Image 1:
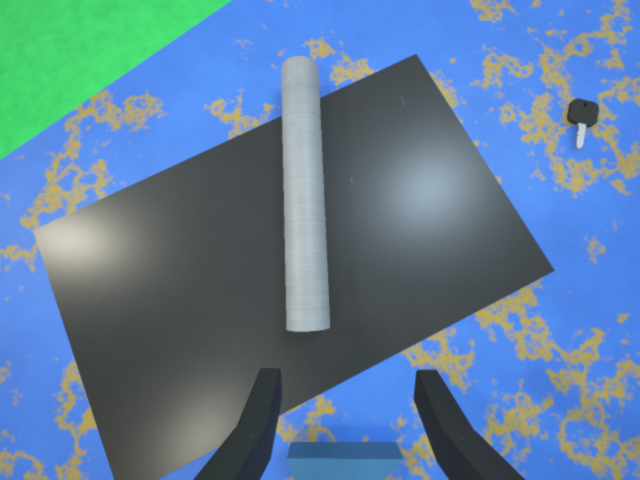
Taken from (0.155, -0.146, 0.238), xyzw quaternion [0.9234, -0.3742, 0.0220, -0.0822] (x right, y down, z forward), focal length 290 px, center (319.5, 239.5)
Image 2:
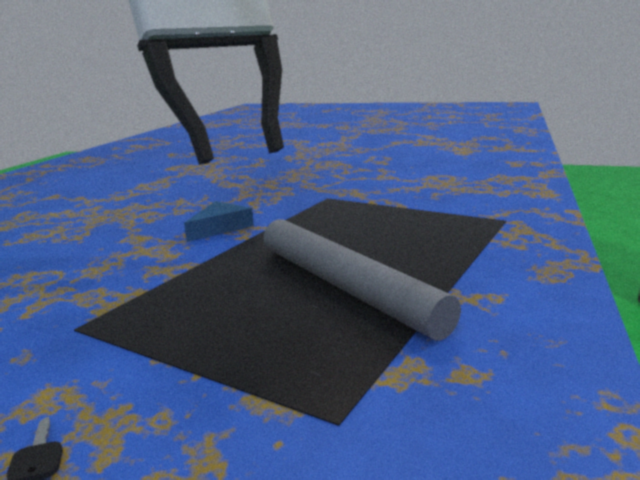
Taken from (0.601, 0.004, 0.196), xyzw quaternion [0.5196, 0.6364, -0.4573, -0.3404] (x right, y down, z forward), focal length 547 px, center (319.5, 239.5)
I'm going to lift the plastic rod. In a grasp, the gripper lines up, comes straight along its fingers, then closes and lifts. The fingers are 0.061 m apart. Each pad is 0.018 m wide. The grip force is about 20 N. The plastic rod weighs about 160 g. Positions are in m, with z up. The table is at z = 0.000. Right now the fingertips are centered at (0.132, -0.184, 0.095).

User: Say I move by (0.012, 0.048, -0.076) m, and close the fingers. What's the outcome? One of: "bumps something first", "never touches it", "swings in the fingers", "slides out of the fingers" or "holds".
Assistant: holds
